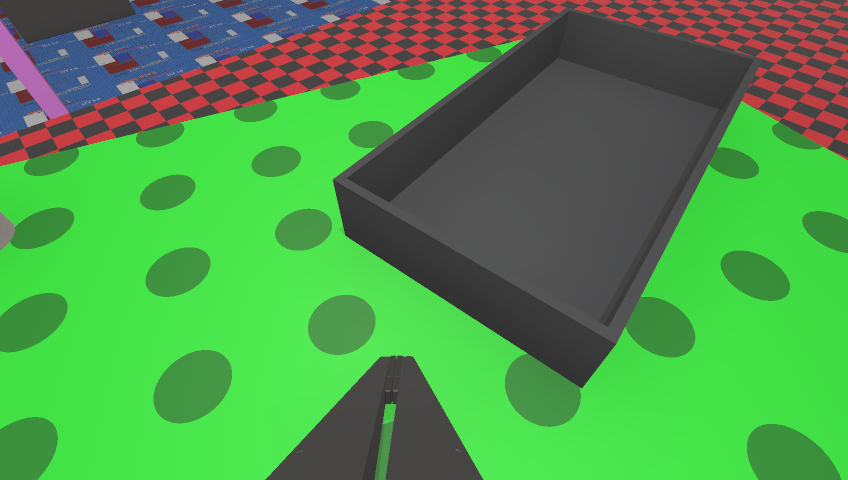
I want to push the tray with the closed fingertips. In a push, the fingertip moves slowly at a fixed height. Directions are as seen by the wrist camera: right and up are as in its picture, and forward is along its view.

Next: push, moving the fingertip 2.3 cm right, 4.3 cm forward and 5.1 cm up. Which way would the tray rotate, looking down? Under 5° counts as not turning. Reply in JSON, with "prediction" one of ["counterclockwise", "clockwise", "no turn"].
{"prediction": "clockwise"}

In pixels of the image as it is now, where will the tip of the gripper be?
(452, 225)

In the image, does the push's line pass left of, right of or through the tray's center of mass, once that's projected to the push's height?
Left of it

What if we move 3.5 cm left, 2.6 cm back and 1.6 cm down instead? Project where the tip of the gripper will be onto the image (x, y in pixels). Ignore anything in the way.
(278, 437)
